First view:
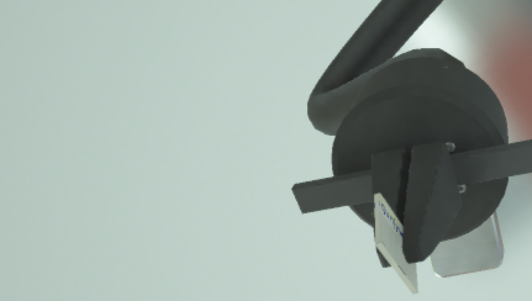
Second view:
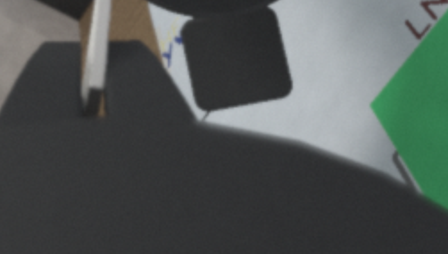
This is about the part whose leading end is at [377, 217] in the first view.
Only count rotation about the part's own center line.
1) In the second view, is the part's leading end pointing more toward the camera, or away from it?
away

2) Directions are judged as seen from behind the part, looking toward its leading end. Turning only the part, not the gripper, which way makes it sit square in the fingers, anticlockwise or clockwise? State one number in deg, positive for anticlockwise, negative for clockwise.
6

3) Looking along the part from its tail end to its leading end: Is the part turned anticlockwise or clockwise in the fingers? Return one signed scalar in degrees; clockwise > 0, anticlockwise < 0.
6

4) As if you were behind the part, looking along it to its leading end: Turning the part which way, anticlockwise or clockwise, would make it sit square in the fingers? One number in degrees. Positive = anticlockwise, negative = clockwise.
6
